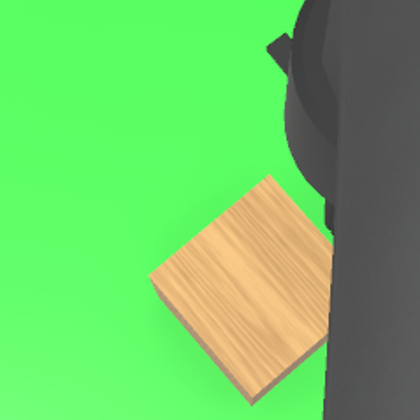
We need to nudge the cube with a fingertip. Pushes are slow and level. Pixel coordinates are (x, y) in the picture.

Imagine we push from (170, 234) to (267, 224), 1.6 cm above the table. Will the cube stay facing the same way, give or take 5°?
No
